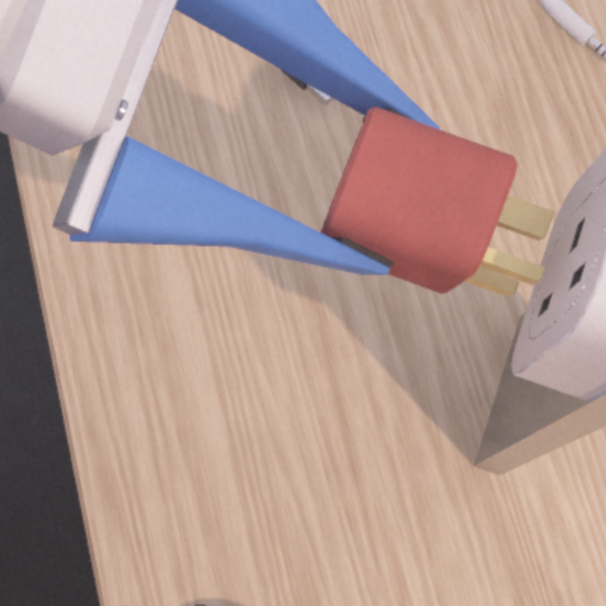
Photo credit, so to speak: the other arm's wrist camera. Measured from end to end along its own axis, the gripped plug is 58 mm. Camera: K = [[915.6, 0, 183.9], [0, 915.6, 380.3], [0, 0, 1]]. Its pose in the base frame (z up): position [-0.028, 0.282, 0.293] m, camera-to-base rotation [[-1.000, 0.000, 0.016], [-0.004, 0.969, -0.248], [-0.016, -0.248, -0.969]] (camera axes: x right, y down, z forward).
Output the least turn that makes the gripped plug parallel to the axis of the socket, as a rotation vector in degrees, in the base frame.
[1, 2, 0]
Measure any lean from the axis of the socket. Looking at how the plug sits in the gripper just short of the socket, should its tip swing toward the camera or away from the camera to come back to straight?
Its tip should swing 2° toward the camera.
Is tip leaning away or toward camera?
away
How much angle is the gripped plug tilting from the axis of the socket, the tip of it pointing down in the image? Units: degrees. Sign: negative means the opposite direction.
1
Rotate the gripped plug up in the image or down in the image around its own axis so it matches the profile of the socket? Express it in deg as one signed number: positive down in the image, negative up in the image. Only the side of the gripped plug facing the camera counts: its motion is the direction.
-11
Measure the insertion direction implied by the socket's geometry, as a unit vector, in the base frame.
[-0.93, 0.36, 0.00]
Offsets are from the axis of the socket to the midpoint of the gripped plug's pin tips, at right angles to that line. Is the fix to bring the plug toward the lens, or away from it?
Toward the lens, 11.0 mm.
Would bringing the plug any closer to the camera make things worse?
No
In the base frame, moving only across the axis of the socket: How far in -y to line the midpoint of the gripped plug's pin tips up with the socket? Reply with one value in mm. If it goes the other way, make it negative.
-4.2
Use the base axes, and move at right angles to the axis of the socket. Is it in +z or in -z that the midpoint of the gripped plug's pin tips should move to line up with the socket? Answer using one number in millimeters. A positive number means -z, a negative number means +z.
-10.1
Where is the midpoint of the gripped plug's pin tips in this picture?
(538, 251)
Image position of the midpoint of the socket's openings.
(570, 259)
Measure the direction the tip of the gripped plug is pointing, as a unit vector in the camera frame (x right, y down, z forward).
[0.93, 0.36, -0.07]
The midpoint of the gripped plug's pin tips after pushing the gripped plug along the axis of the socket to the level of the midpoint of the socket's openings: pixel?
(560, 259)
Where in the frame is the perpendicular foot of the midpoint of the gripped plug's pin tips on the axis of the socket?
(547, 252)
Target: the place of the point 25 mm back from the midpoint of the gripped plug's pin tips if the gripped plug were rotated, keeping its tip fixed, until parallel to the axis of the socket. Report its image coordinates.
(451, 222)
